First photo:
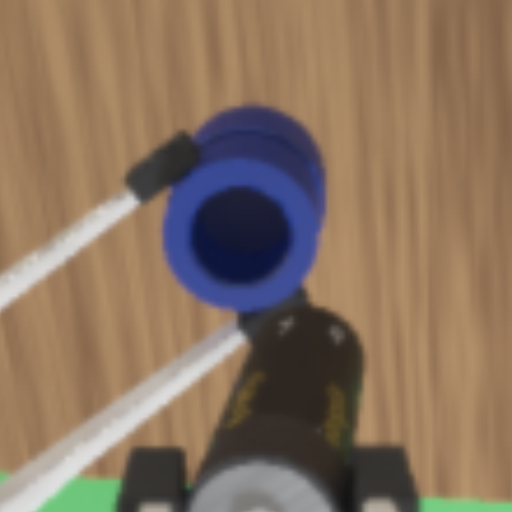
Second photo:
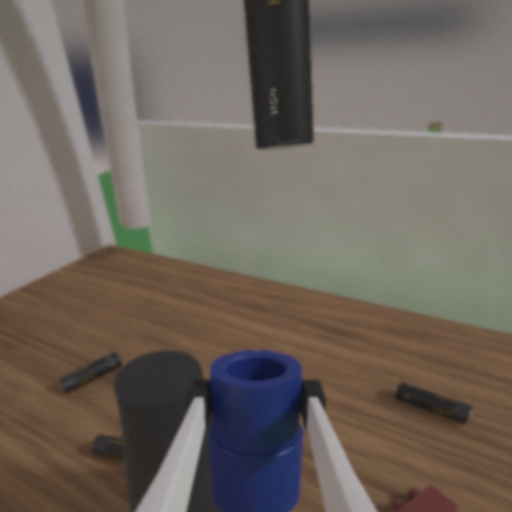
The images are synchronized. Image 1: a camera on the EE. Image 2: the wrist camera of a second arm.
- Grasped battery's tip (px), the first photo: [307, 360]
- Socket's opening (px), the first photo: [240, 236]
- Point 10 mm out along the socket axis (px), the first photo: [237, 250]
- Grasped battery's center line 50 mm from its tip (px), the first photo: [274, 481]
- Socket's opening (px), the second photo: [255, 366]
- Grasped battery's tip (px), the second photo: [284, 146]
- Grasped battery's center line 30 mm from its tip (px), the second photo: [277, 29]
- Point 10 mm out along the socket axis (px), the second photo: [256, 340]
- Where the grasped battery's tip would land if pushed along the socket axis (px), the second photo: [279, 354]
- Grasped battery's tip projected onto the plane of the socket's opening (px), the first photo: [310, 239]

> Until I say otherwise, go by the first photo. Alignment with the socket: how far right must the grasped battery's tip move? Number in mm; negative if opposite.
-14.6

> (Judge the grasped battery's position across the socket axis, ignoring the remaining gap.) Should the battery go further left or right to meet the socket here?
left

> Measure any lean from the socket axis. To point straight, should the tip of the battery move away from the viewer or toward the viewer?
toward

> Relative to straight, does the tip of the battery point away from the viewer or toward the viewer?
away
